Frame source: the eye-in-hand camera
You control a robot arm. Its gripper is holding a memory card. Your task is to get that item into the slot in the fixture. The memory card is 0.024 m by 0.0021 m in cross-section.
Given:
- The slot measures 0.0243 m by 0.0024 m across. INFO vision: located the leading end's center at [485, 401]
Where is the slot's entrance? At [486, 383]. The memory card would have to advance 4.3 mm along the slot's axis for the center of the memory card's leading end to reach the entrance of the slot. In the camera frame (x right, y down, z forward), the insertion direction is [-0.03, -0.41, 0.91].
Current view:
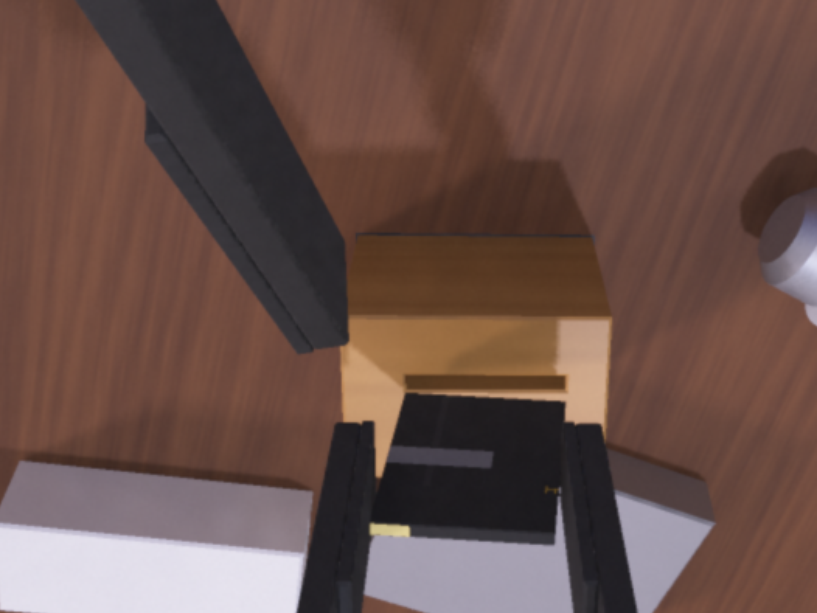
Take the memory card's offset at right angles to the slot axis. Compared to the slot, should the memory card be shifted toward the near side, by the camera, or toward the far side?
Toward the near side, 1 mm.
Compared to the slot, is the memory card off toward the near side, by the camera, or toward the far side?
Toward the far side, 1 mm.
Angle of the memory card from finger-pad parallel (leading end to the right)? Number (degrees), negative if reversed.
6
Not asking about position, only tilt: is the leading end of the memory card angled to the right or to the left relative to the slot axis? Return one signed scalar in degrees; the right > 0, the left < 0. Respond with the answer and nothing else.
6
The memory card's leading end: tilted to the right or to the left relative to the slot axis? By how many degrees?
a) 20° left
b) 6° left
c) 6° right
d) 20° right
c
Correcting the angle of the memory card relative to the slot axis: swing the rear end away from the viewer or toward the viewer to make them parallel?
toward
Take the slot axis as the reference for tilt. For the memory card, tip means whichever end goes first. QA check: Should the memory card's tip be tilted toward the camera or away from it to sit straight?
The tip should be tilted 6° away from the camera.
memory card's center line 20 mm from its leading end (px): [471, 480]
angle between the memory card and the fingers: 8°
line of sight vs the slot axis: 26°
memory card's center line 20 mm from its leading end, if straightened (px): [486, 467]
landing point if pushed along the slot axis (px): [485, 389]
